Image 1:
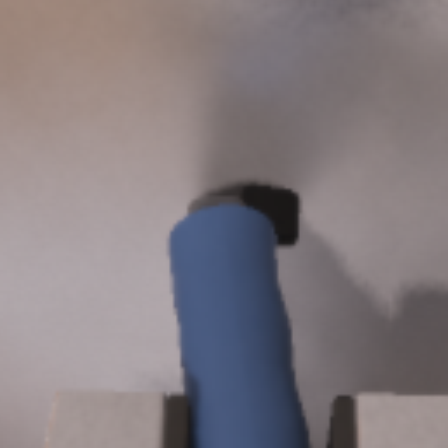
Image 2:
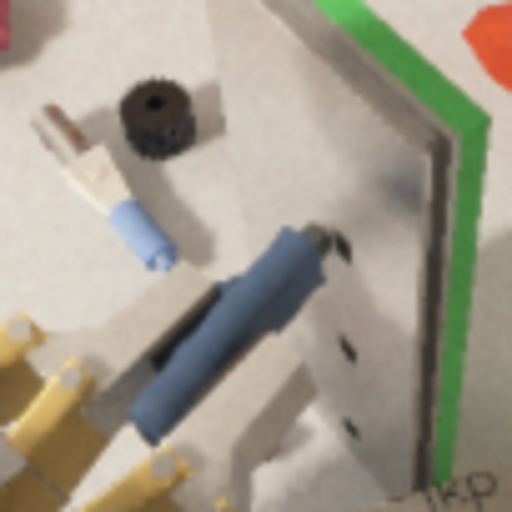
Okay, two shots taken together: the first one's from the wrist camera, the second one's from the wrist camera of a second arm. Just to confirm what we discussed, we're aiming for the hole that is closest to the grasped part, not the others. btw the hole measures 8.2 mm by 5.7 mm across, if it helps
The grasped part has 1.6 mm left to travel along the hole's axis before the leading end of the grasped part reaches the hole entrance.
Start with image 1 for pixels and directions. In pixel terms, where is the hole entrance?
[269, 216]
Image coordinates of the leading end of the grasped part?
[216, 221]
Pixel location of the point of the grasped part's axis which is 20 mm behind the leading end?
[241, 401]
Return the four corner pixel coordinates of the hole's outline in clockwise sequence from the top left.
[239, 182], [300, 190], [297, 249], [240, 242]
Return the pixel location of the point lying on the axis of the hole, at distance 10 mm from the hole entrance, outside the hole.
[254, 296]
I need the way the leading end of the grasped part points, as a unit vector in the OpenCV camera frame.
[-0.17, -0.84, 0.51]
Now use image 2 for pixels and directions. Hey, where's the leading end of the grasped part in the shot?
[320, 234]
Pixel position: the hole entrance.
[342, 246]
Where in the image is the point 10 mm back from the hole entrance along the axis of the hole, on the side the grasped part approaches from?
[301, 273]
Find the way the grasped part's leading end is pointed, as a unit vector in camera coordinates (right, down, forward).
[0.58, -0.73, 0.35]
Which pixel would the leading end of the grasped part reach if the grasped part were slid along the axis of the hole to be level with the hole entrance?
[327, 230]
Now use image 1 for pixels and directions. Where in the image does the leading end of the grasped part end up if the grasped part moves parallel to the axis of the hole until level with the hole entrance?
[219, 209]
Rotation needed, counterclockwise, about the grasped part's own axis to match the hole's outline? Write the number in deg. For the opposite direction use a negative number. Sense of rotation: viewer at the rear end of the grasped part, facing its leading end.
-0.3
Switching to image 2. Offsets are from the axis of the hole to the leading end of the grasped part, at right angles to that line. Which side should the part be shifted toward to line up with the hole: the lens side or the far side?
the lens side
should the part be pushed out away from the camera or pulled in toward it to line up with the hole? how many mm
pulled in toward the camera, 2 mm
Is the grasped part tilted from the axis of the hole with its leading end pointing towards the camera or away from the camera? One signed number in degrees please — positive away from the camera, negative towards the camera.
4.3
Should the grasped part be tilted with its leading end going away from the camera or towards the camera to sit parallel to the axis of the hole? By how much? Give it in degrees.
towards, 4.3°
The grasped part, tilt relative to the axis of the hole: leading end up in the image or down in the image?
up
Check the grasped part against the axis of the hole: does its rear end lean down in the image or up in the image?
down
